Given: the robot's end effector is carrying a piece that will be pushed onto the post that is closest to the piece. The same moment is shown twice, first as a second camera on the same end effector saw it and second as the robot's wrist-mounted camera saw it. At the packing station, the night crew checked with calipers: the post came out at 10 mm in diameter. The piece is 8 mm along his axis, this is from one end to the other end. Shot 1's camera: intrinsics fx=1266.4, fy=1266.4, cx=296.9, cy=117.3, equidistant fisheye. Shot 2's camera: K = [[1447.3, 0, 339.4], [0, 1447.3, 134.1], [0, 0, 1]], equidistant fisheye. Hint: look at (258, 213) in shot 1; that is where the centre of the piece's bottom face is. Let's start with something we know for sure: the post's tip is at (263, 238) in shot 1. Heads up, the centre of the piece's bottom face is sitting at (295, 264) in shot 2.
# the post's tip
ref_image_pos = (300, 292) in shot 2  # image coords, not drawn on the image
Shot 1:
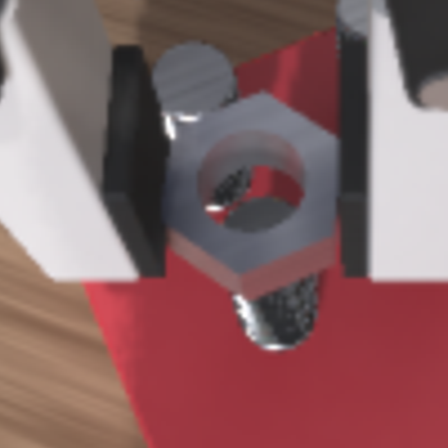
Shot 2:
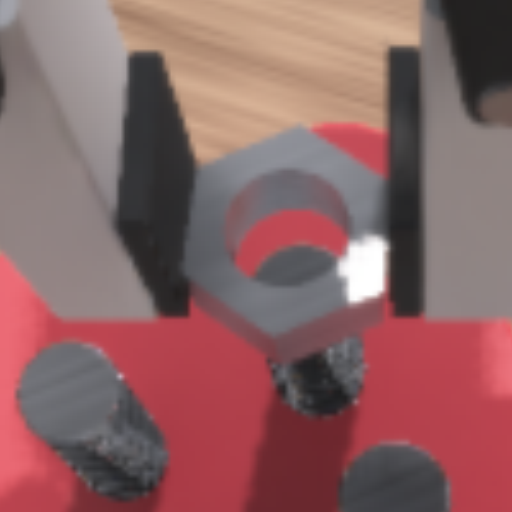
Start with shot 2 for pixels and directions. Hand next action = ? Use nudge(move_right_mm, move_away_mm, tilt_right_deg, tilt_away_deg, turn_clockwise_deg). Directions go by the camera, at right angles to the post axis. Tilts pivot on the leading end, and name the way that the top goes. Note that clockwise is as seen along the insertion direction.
nudge(-0.1, 0.0, 0, 0, 0)
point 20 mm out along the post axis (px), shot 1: (248, 160)
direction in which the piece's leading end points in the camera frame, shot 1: [0.05, 0.43, 0.90]
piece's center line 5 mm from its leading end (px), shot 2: (290, 243)
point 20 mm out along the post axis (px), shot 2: (280, 206)
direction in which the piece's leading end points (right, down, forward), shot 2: [0.05, 0.43, 0.90]
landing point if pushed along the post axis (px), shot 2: (301, 291)
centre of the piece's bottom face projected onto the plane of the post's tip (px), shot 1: (263, 238)
